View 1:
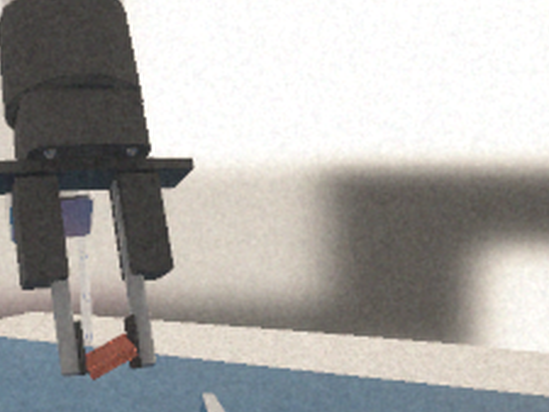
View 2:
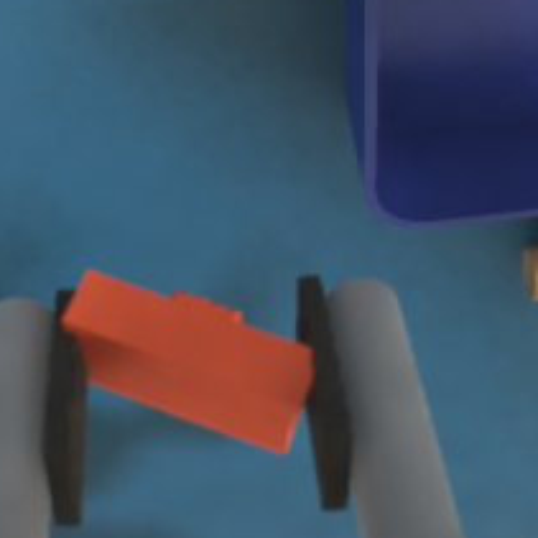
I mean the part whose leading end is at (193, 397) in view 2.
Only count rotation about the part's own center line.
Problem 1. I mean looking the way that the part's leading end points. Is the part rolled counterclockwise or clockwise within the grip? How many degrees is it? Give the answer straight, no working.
clockwise, 25°
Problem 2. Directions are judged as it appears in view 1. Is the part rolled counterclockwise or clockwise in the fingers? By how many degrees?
counterclockwise, 25°
